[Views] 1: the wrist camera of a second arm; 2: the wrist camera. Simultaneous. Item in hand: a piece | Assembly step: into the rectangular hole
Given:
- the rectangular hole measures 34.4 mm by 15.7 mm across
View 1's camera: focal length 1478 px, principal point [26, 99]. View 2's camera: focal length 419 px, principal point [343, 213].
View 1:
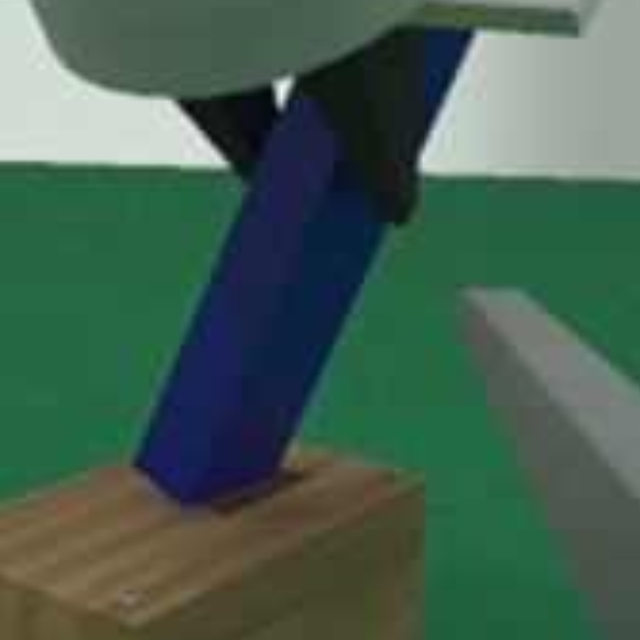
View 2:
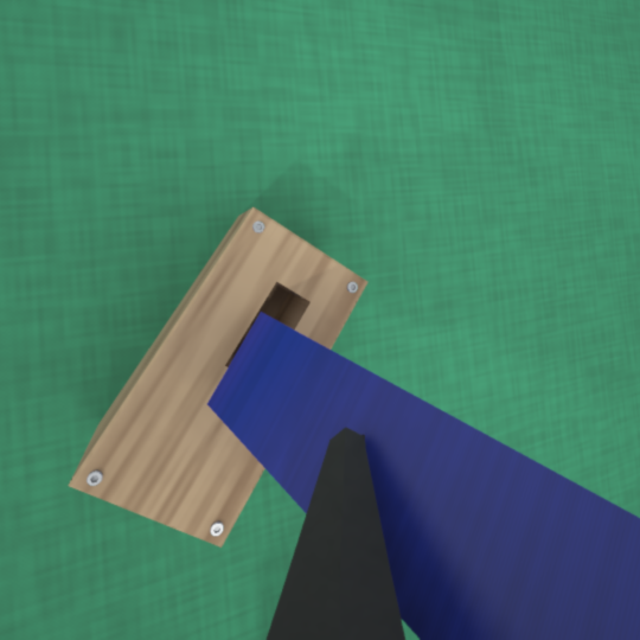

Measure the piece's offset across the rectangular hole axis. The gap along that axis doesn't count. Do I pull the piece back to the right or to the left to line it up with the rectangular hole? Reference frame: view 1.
right
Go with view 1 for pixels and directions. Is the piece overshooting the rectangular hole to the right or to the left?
left
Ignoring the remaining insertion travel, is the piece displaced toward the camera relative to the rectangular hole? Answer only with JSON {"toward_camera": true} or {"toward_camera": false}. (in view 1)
{"toward_camera": true}
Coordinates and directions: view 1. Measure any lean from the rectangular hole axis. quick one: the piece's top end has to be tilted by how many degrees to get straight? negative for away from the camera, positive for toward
-10°
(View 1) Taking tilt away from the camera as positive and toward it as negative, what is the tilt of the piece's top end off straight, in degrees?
-10°
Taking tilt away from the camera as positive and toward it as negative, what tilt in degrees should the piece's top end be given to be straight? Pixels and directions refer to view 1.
+10°
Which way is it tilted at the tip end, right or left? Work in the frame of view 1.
left
